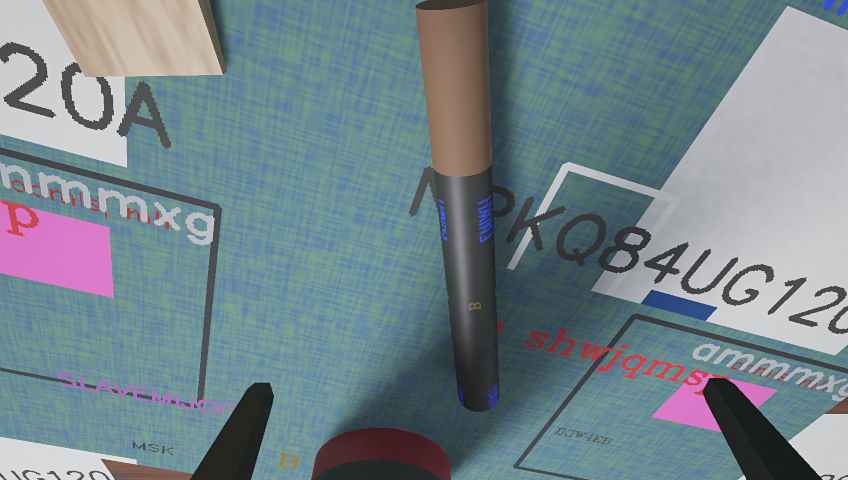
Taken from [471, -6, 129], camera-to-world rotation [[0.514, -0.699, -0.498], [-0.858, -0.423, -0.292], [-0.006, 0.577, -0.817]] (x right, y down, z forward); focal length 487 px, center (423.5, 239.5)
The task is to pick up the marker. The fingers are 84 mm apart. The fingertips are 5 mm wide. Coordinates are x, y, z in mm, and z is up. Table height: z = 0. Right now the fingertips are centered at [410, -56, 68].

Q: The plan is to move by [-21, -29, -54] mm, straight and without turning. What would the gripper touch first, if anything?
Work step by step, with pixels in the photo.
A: Path of the gripper's tip: [487, 387] to [507, 315]
Height above the table: 68 mm to 14 mm
Nothing is in the way.
Answer: Nothing
